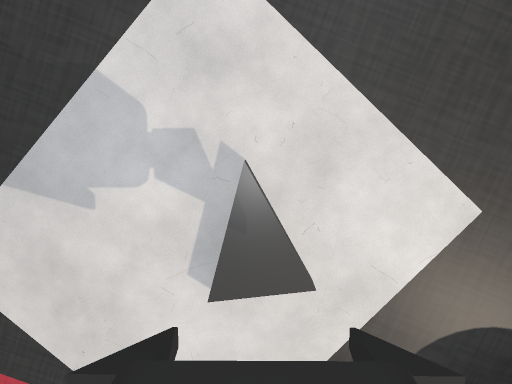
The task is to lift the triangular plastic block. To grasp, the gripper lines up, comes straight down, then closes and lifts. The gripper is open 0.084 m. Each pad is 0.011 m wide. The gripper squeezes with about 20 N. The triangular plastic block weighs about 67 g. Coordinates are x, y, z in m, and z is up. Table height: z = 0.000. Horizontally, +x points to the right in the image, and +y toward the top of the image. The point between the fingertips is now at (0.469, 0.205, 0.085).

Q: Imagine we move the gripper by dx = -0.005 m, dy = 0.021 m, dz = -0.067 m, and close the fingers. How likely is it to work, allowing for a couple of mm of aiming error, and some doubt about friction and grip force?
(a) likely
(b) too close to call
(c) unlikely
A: b

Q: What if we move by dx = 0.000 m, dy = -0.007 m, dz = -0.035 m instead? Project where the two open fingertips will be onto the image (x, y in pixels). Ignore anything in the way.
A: (193, 313) and (333, 314)
